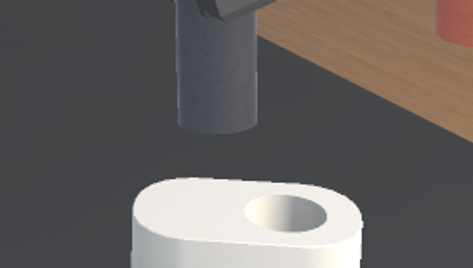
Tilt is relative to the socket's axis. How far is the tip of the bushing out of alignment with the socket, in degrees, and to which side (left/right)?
3 degrees, right
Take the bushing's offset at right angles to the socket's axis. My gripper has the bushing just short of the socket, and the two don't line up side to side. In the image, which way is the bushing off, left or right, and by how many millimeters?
Left, 9.9 mm
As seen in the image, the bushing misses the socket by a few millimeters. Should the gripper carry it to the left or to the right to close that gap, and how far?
To the right, 9.9 mm
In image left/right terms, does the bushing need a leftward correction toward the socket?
No
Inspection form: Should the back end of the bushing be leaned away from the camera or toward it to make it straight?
The back end should be leaned 2° toward the camera.
